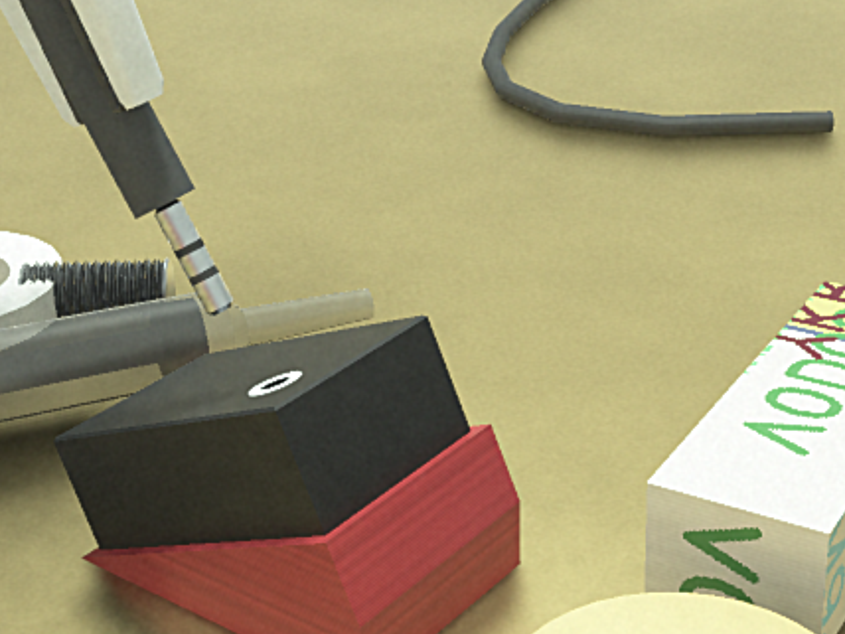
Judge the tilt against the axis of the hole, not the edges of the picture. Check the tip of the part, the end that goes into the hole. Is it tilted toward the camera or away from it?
Toward the camera

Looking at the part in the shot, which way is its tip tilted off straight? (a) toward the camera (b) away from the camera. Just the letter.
a

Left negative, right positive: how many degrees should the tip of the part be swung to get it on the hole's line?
-6°

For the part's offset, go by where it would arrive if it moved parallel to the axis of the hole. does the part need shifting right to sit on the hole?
yes

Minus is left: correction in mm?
2.4 mm
